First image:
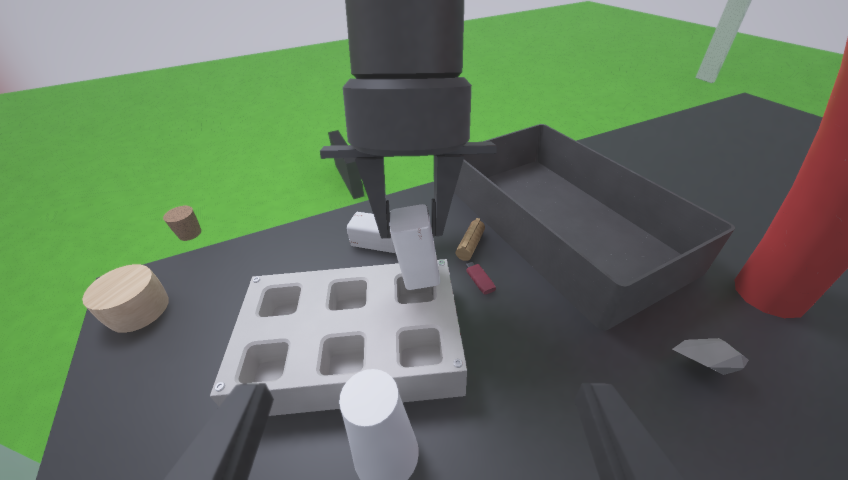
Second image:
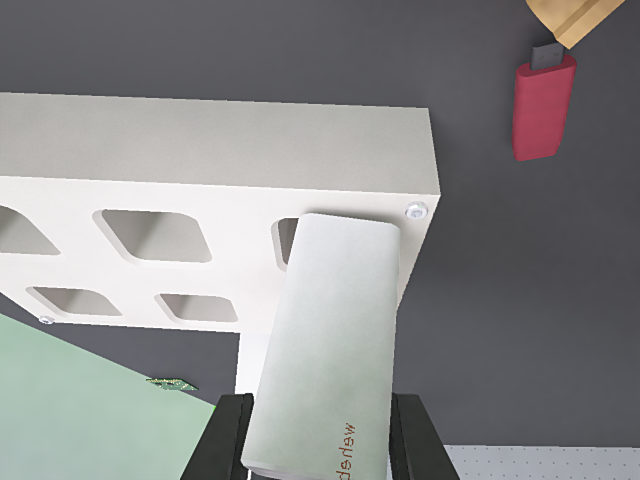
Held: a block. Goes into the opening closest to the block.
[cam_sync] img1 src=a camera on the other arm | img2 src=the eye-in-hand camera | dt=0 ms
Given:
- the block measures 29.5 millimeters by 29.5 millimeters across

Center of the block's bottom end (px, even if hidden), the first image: [422, 275]
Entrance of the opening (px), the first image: [415, 286]
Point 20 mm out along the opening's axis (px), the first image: [413, 270]
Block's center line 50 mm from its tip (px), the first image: [412, 231]
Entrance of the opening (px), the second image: [325, 251]
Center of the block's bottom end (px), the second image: [347, 245]
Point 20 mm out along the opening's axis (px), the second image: [322, 306]
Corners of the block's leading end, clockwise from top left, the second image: [301, 211], [400, 224], [386, 274], [304, 262]
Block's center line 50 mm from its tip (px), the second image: [321, 417]
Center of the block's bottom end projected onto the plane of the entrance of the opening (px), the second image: [347, 236]
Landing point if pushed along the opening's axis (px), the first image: [422, 278]
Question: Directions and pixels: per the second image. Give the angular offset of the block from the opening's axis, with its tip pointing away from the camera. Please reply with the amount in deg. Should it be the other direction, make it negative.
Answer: 0.1
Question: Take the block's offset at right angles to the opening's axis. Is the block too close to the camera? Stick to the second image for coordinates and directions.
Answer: Yes.
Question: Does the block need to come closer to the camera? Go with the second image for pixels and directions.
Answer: No.
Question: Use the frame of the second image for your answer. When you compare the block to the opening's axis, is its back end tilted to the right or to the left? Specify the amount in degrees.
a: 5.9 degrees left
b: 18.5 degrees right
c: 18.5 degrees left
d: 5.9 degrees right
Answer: a
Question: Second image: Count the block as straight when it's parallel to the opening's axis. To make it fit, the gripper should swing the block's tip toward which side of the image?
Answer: Left
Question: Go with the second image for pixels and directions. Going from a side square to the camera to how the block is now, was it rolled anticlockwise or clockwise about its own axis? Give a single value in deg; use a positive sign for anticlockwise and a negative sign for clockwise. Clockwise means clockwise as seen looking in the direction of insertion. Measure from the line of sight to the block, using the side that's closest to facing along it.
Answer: 1.4
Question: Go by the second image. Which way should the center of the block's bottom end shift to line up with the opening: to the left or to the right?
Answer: Left
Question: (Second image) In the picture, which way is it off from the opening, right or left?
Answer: right
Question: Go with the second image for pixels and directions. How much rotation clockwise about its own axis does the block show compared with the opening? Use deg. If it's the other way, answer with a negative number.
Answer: 0.0
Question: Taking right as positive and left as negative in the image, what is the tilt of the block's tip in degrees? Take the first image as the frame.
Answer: 5.9°
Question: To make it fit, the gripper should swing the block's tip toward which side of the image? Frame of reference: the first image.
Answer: Left
